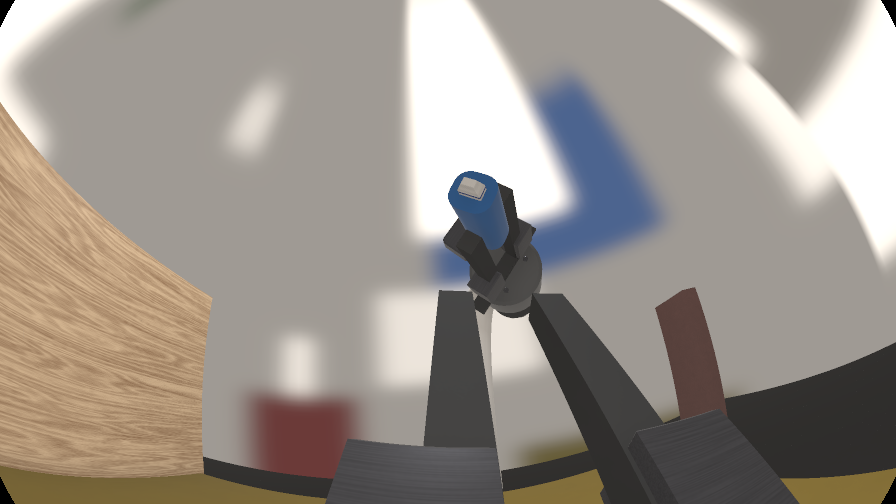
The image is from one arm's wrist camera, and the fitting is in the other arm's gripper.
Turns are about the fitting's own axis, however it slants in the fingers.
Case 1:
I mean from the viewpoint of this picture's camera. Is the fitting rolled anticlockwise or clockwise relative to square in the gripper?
anticlockwise
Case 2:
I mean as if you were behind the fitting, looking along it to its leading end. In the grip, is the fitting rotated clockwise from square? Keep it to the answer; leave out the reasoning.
yes
